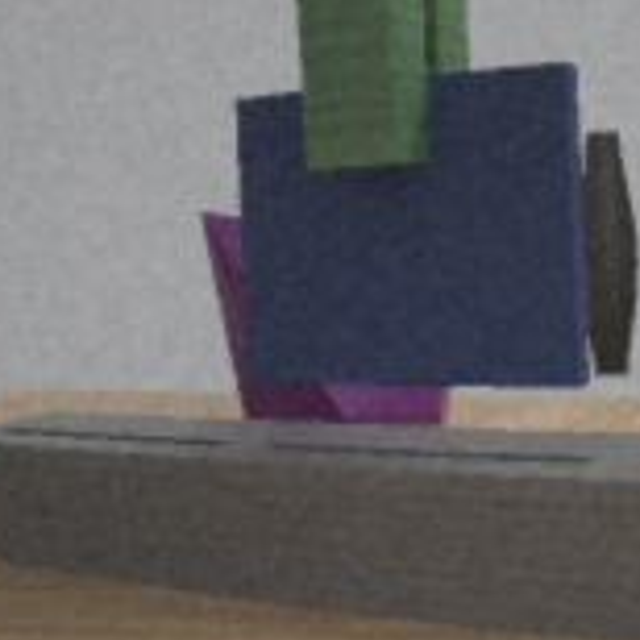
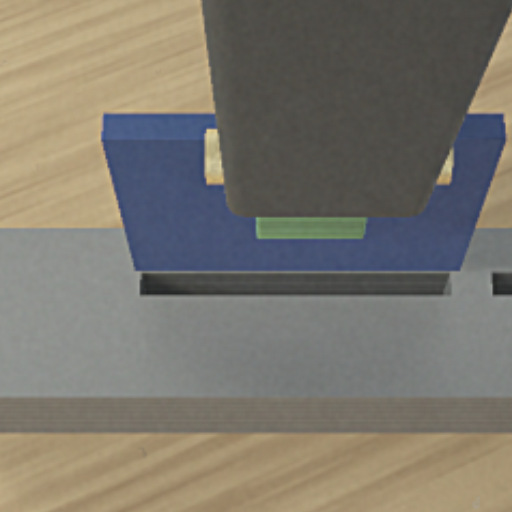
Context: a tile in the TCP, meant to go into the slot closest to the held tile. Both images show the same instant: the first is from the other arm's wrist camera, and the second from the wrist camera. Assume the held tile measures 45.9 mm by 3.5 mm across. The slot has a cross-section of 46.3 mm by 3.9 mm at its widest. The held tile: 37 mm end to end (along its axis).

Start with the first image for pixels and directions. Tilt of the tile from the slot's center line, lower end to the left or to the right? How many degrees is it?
0 degrees
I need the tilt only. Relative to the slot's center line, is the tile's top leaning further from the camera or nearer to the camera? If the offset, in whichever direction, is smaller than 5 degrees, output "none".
none
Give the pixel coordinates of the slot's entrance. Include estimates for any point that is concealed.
[413, 453]
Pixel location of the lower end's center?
[409, 384]
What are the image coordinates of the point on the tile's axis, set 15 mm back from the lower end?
[402, 261]
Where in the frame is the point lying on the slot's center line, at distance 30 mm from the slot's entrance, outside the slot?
[400, 209]
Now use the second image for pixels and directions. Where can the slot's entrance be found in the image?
[295, 284]
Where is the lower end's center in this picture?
[297, 260]
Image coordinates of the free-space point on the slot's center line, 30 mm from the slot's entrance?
[300, 189]
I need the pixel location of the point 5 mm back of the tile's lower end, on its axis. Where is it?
[298, 245]
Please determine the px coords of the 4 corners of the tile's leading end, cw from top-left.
[136, 249], [457, 248], [459, 271], [135, 271]
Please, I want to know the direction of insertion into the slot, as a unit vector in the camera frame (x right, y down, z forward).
[0.00, 0.44, 0.90]
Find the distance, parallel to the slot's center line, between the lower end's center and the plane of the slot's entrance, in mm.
8.6 mm
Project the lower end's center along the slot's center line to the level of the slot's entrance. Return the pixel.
[296, 284]
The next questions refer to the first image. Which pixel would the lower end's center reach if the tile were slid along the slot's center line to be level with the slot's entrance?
[413, 452]
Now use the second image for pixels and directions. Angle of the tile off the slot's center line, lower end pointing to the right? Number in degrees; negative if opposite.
0
